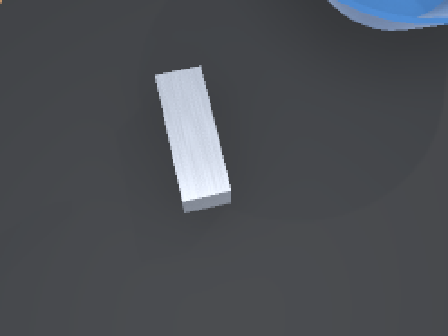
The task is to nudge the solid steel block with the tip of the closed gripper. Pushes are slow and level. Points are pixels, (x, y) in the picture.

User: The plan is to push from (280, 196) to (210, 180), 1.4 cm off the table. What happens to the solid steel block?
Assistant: It slides, and turns clockwise by about 20° (seen from above).
